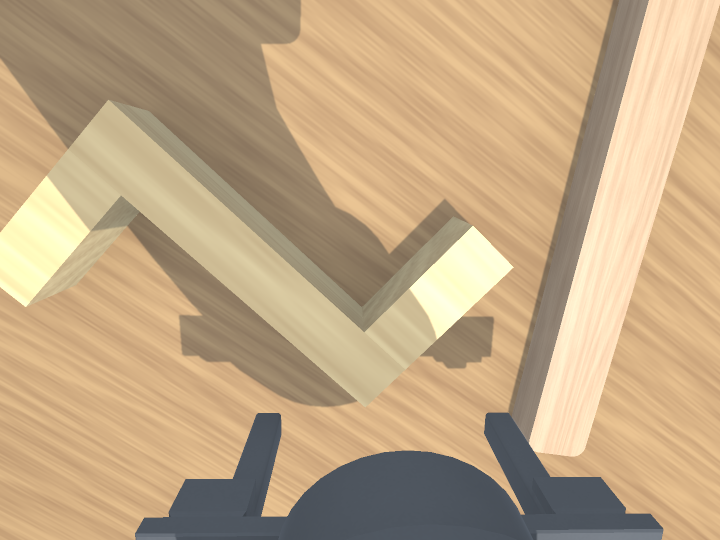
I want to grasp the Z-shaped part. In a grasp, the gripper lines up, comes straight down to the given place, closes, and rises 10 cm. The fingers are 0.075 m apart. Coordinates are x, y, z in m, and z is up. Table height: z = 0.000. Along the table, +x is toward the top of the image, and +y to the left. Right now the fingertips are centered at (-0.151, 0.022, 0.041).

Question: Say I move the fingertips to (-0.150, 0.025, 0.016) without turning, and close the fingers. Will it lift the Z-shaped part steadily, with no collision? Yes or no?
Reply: No

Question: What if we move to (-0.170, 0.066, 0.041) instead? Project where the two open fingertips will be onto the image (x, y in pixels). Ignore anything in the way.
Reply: (168, 468) and (367, 467)

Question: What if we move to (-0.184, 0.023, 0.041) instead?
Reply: (283, 498) and (477, 497)

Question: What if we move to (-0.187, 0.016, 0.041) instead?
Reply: (301, 506) and (493, 504)

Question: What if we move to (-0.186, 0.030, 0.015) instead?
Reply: (275, 461) and (444, 460)

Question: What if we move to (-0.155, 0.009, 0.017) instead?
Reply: (321, 397) and (497, 397)

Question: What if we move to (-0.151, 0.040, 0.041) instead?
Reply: (233, 423) and (436, 422)

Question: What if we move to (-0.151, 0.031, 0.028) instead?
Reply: (263, 404) and (451, 404)
